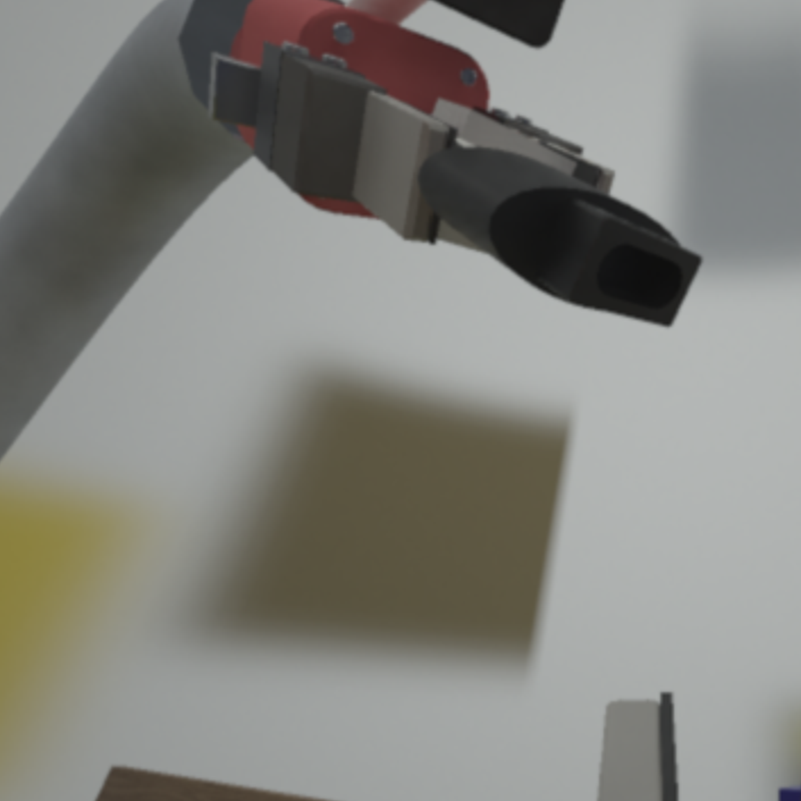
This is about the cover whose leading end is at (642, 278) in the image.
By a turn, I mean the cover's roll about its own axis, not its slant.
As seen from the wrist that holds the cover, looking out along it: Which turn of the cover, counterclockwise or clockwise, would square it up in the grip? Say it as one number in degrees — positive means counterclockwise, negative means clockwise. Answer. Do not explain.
-10

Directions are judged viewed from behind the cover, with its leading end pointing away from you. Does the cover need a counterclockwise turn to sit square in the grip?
no

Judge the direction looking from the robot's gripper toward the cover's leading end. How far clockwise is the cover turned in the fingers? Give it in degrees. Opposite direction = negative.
-10
